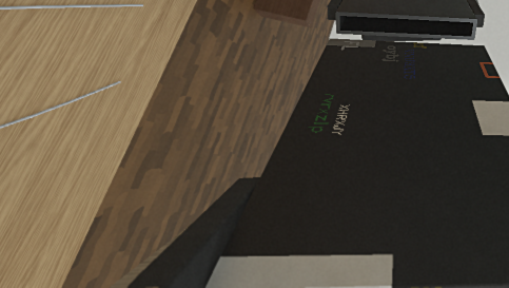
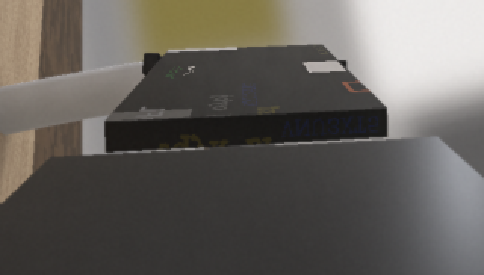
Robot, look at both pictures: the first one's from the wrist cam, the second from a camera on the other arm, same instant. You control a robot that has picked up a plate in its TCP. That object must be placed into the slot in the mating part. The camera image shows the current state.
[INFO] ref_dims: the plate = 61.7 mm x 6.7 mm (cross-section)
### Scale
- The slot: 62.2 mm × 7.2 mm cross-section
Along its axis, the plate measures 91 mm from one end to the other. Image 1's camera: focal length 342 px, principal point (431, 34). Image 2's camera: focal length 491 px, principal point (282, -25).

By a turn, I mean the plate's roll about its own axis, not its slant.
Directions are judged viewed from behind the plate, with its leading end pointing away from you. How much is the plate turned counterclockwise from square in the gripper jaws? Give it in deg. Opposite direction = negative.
-4

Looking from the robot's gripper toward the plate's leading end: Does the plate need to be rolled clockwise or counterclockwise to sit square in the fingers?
Counterclockwise

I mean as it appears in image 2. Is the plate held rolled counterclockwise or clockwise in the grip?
Counterclockwise
